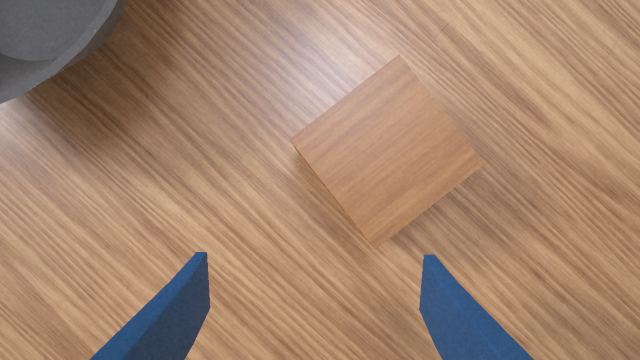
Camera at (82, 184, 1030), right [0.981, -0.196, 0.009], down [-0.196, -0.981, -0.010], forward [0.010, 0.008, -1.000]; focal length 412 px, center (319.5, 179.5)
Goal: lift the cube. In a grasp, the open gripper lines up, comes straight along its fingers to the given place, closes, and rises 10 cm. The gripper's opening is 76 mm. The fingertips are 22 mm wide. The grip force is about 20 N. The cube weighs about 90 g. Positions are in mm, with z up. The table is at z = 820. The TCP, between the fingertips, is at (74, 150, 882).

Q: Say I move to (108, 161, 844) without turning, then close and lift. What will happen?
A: It slips out as the fingers close.

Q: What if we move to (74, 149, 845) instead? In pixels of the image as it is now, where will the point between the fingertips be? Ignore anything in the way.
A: (316, 265)

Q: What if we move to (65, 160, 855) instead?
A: (288, 247)

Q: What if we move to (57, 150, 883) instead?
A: (267, 292)

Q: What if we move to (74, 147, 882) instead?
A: (317, 291)
